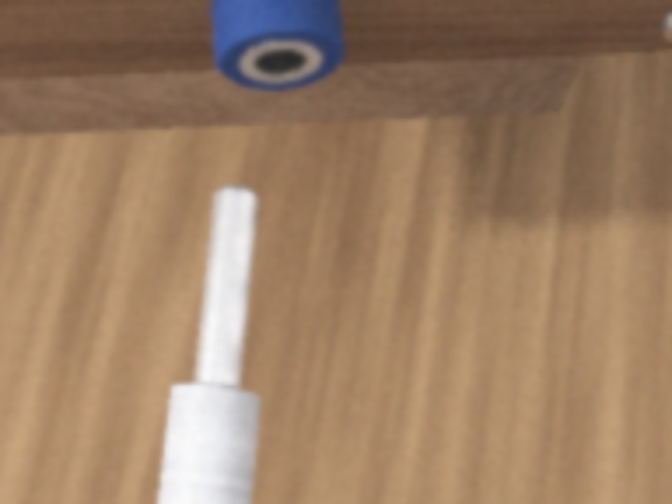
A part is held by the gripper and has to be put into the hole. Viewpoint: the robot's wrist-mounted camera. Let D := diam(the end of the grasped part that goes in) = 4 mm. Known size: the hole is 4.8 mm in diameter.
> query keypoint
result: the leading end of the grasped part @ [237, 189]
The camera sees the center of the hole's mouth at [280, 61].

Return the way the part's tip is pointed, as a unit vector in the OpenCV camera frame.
[0.12, -0.93, 0.35]
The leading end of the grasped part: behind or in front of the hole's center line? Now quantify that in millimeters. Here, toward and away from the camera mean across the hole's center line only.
6.1 mm behind
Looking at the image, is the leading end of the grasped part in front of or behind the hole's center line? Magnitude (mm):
6.1 mm behind
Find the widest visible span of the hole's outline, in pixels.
54
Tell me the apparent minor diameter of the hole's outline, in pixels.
26
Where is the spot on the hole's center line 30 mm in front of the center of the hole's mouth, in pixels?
[310, 395]
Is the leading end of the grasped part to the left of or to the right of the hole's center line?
left
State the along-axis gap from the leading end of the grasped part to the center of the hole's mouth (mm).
9.3
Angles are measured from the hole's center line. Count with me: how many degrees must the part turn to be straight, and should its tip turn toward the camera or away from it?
8 degrees, away from the camera.
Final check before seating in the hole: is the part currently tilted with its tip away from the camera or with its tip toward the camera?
It is tilted with its tip 8° toward the camera.
